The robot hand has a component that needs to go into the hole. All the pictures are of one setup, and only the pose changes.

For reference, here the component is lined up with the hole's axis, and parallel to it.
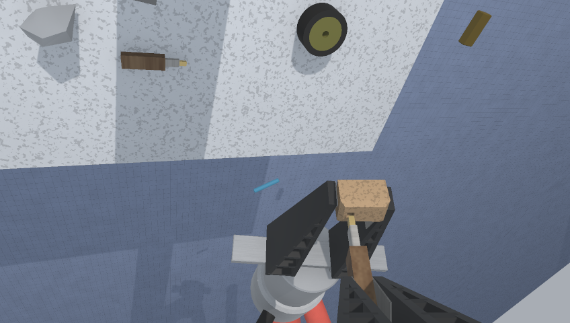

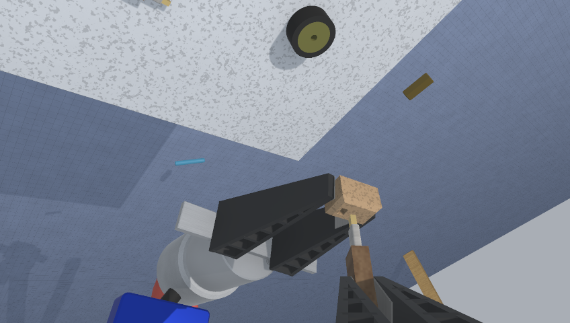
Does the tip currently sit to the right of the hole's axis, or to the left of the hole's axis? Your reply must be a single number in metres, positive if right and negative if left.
+0.0043
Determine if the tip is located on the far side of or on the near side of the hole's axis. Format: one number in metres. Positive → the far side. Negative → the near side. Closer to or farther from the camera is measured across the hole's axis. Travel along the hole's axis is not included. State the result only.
-0.0038
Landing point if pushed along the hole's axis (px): x=350, y=206
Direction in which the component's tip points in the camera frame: [0.02, -0.74, 0.67]

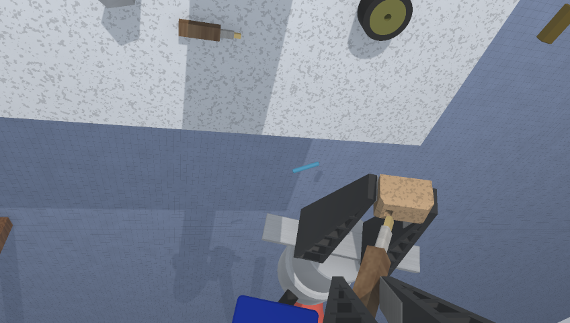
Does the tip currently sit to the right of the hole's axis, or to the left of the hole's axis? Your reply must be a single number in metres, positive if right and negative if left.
+0.0009
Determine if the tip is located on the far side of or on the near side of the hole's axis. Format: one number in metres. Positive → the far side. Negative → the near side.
+0.0023
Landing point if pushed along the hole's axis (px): x=390, y=215
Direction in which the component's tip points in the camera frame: [0.41, -0.75, 0.52]

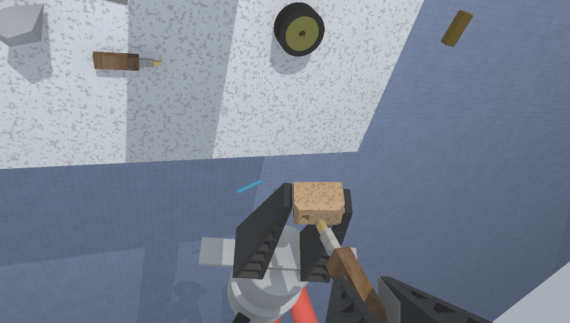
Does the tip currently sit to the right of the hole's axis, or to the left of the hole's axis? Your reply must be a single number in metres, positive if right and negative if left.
+0.0069
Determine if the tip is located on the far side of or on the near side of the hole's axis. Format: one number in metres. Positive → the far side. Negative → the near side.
+0.0026
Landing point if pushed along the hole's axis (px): x=319, y=220
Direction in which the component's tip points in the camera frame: [-0.35, -0.67, 0.65]

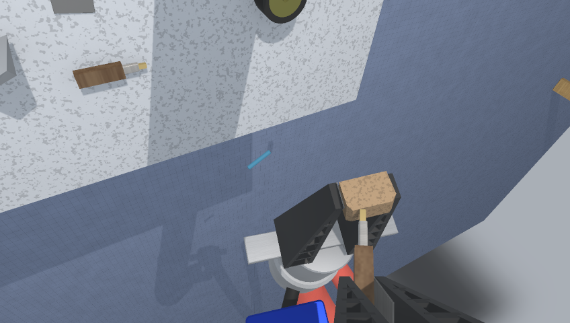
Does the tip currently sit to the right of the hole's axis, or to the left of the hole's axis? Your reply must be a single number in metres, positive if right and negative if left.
+0.0025
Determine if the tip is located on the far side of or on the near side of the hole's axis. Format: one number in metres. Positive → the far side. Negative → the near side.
-0.0053
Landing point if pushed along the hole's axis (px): x=362, y=209
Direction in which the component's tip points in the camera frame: [0.11, -0.84, 0.53]

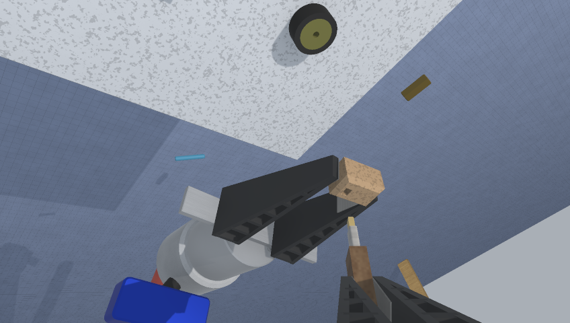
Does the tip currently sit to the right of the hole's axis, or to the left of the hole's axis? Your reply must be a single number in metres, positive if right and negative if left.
-0.0004
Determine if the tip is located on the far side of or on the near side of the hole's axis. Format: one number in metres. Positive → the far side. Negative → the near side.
+0.0019
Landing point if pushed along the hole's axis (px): x=346, y=194
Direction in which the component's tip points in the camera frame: [0.00, -0.70, 0.71]

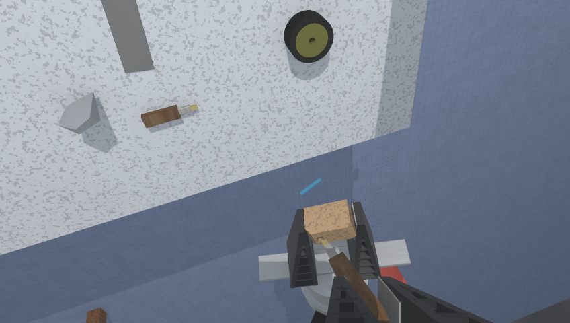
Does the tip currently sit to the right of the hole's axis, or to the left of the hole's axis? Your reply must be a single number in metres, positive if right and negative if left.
+0.0020
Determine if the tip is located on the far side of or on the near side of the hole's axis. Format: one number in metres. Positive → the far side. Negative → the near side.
-0.0052
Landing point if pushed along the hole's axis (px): x=323, y=234
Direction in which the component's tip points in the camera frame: [-0.27, -0.34, 0.90]

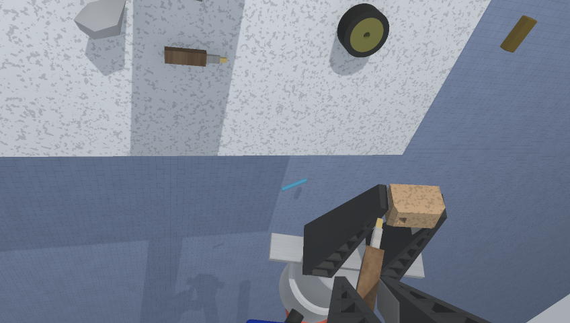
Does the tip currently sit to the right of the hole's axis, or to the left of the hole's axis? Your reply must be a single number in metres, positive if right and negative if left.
-0.0107
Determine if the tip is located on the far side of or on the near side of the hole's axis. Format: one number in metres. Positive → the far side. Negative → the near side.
-0.0041
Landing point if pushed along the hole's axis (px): x=379, y=218
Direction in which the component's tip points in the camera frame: [0.33, -0.70, 0.64]
